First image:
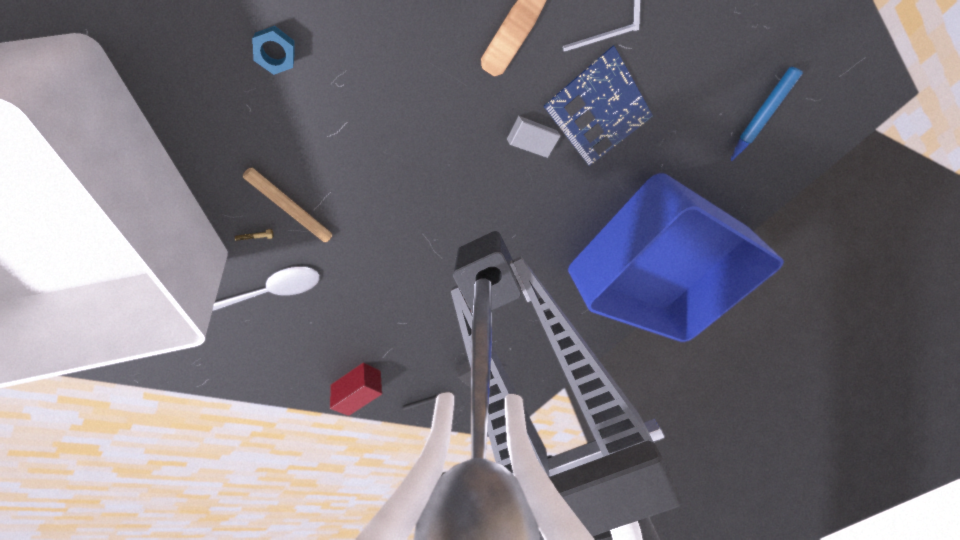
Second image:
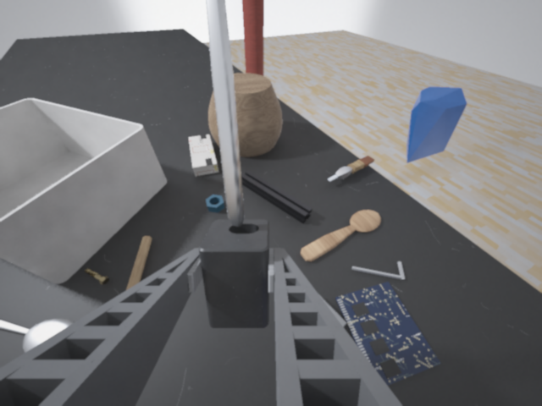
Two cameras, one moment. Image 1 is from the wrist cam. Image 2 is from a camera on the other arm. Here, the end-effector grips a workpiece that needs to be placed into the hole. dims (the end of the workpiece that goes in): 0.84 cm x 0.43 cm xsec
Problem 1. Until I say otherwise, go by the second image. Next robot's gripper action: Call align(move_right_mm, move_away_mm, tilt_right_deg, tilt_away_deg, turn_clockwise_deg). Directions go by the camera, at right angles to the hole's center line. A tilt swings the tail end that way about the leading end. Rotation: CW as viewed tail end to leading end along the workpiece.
align(3.2, -0.5, 2, 1, -25)
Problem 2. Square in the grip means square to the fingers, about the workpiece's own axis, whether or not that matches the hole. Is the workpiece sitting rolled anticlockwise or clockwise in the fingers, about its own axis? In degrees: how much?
anticlockwise, 2°
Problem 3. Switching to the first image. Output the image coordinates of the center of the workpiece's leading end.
[483, 281]
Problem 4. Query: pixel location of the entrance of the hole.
[488, 277]
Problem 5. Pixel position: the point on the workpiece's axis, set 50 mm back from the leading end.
[481, 328]
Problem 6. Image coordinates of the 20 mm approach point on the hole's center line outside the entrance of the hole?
[489, 291]
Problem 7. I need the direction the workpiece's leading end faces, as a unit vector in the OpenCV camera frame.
[0.02, -0.37, 0.93]
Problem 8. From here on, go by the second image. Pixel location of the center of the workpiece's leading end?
[236, 224]
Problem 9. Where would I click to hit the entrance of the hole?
[243, 228]
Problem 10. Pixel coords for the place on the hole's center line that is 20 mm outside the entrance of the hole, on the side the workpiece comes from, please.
[241, 188]
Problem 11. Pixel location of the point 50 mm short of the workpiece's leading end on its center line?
[225, 108]
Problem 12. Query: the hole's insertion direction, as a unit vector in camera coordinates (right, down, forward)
[0.00, 0.93, 0.36]
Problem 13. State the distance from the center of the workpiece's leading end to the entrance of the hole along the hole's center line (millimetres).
2 mm
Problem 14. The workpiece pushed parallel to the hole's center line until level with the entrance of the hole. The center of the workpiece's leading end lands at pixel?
[237, 228]
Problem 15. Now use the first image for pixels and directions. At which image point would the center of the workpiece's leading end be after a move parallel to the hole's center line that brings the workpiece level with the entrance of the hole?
[483, 279]
